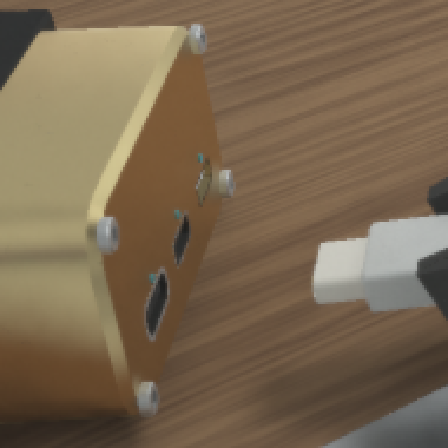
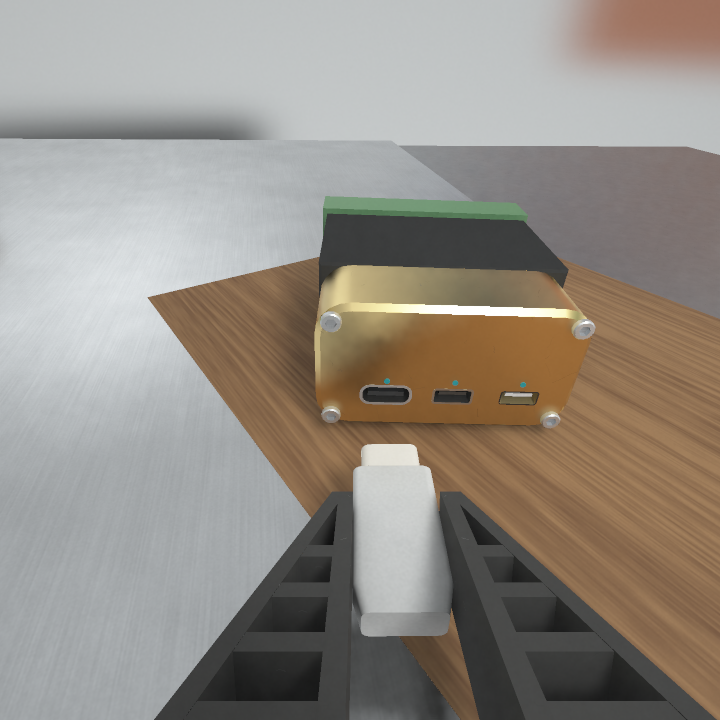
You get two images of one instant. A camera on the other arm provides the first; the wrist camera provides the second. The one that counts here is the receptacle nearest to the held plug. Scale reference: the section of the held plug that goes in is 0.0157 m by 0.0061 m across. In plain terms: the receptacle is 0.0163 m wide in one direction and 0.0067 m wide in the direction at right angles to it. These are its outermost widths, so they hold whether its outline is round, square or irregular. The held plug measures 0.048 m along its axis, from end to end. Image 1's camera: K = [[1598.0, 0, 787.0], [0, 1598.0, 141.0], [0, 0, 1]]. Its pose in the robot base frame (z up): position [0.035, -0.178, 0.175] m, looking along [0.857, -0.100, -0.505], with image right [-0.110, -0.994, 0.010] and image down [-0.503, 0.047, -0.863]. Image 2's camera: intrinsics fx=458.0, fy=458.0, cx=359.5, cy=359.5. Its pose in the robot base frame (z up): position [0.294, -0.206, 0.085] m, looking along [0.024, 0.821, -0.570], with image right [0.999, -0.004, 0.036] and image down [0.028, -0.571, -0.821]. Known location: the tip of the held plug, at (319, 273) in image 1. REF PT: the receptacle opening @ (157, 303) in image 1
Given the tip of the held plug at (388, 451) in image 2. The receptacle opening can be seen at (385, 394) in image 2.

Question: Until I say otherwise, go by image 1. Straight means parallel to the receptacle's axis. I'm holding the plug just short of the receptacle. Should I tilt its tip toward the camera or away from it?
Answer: Toward the camera.

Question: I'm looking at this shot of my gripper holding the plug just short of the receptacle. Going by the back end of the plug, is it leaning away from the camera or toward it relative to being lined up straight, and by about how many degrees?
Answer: Toward the camera, 2.4°

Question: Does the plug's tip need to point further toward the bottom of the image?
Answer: No

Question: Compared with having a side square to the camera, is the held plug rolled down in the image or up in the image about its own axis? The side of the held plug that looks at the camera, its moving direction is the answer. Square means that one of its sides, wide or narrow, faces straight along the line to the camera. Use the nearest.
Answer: down

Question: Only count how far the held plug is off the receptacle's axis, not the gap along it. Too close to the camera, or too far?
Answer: Too close.
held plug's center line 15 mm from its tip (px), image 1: (394, 264)
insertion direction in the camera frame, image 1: [-0.99, 0.05, -0.10]
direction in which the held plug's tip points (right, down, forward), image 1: [-0.99, 0.11, -0.06]
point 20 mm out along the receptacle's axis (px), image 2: (388, 435)
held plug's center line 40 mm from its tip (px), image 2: (401, 583)
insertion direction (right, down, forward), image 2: [0.00, -0.57, 0.82]
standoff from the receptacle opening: 3.27 cm
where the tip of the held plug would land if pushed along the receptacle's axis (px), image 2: (383, 381)
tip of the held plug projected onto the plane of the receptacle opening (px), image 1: (150, 282)

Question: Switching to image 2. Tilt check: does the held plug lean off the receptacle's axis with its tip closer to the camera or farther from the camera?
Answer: farther
